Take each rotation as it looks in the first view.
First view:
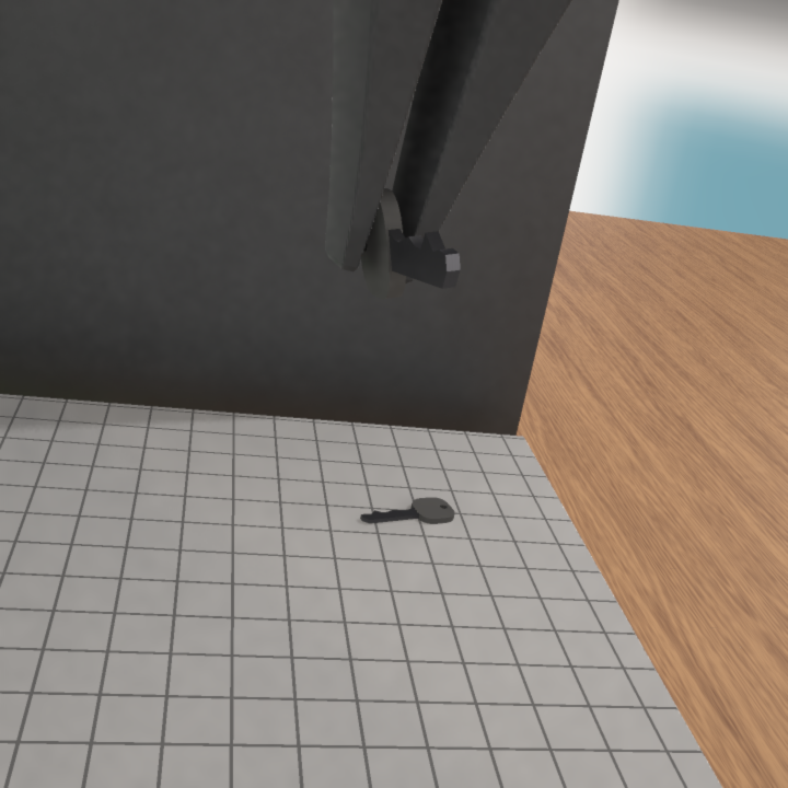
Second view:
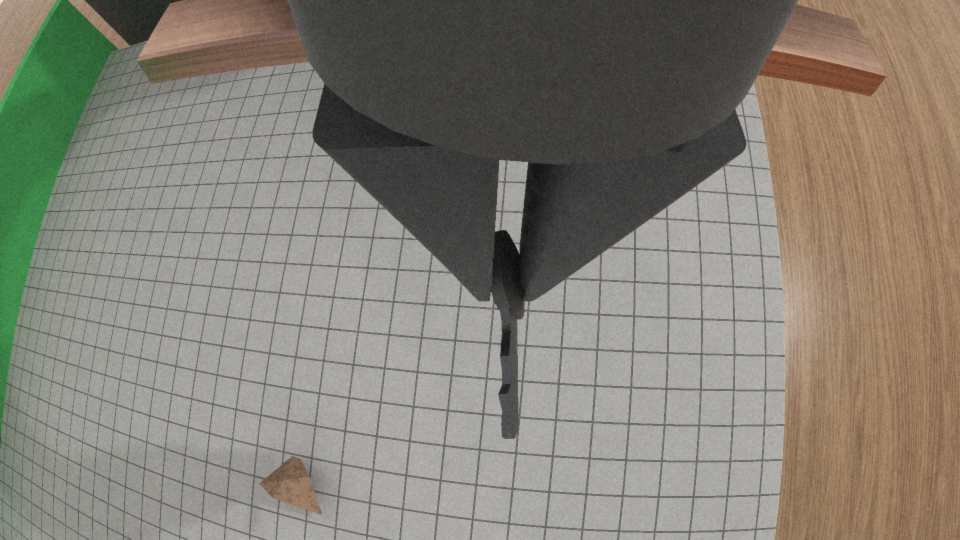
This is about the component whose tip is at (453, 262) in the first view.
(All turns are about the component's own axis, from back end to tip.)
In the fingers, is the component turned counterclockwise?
yes
